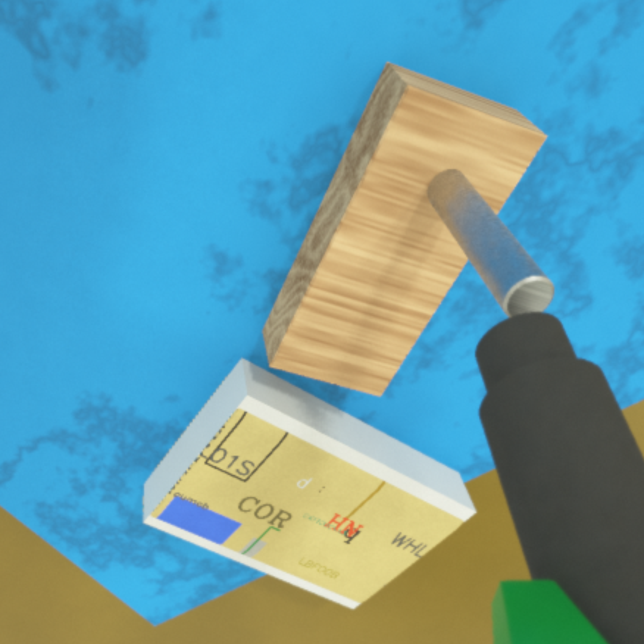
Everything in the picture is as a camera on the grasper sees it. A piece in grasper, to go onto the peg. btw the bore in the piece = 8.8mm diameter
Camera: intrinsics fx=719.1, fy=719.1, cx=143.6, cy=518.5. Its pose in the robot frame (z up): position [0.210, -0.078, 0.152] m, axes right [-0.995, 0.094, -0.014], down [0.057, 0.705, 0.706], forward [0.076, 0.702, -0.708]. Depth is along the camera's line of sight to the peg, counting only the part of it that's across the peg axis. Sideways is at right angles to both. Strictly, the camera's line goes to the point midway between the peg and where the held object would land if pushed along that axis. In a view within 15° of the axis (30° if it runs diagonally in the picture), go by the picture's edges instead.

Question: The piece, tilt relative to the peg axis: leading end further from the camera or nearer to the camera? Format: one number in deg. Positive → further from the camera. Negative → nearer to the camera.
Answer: -8
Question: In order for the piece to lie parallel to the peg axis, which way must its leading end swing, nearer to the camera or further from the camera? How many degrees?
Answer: further, 8°
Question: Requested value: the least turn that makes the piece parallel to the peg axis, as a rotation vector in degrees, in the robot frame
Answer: [11, -1, 0]
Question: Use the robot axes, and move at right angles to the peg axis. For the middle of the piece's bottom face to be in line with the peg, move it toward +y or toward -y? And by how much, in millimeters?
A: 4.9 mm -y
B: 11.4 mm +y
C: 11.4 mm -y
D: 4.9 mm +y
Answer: A
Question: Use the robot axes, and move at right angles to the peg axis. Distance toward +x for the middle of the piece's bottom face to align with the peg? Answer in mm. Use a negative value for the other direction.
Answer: -2.7
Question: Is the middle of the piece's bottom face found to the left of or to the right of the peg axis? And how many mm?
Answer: left, 5.2 mm
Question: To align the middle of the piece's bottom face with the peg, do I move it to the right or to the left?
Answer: right
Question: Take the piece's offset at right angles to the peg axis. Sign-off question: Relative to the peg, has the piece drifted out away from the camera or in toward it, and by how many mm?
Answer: Out away from the camera, 2.0 mm
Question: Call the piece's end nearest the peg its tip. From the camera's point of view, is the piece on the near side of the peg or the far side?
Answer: The far side.
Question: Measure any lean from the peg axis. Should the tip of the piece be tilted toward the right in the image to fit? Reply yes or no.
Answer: no
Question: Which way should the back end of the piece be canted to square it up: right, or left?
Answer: It should be canted right.
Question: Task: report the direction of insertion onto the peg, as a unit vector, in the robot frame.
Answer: [0.00, 0.00, -1.00]
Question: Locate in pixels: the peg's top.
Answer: (529,300)
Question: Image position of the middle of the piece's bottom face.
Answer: (518,342)
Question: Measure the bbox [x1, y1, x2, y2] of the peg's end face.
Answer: [507, 280, 552, 319]
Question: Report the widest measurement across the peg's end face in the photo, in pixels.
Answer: 49 px
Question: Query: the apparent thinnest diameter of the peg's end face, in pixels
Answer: 33 px
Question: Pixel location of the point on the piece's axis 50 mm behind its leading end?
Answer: (616,592)
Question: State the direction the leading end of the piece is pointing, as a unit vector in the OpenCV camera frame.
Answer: [0.02, -0.83, 0.56]
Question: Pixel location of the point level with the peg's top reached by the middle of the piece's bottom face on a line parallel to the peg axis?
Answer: (506,325)
